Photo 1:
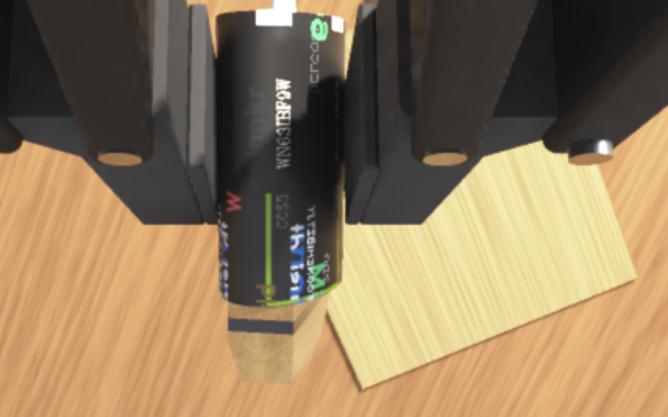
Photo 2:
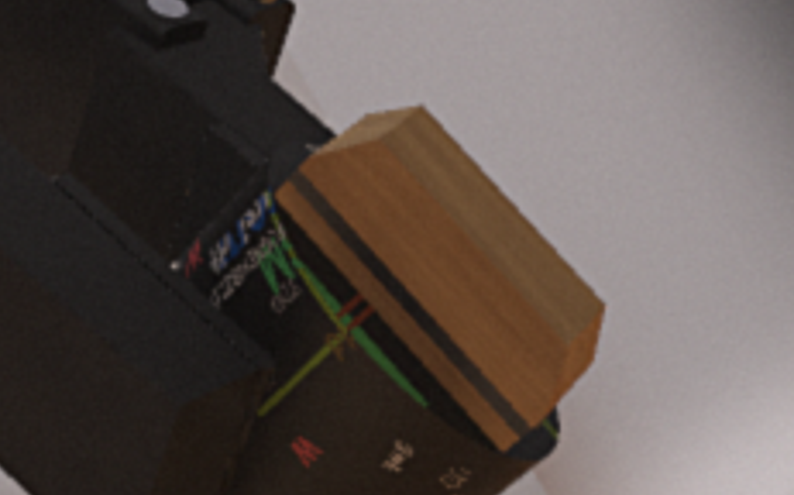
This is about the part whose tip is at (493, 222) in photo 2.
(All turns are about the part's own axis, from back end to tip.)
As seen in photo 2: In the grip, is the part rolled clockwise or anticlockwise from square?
Anticlockwise
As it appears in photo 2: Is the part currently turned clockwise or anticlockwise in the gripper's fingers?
Anticlockwise
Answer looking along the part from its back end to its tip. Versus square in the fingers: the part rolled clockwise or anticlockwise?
Clockwise
